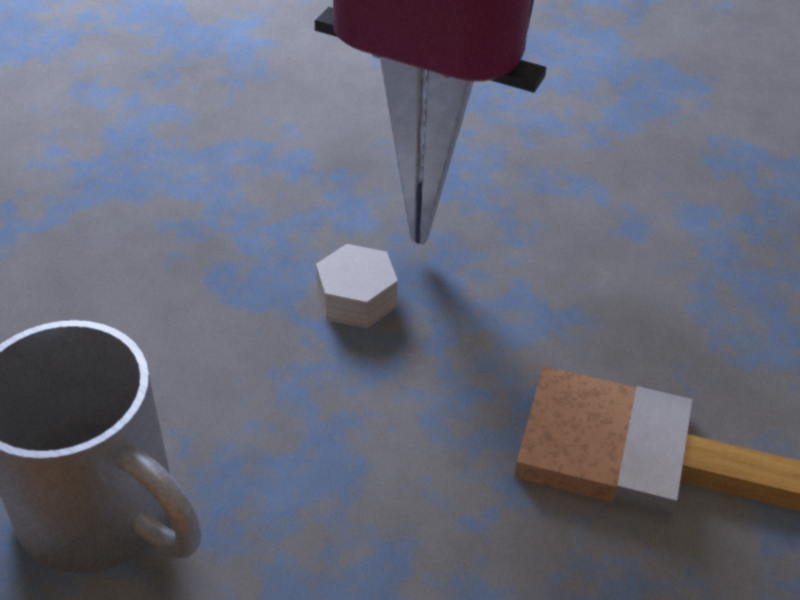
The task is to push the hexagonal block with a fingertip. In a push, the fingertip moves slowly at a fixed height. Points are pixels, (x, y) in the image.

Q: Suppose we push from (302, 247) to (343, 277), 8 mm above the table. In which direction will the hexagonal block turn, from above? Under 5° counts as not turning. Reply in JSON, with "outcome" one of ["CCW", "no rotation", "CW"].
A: {"outcome": "no rotation"}

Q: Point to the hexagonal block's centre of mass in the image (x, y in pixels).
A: (356, 285)
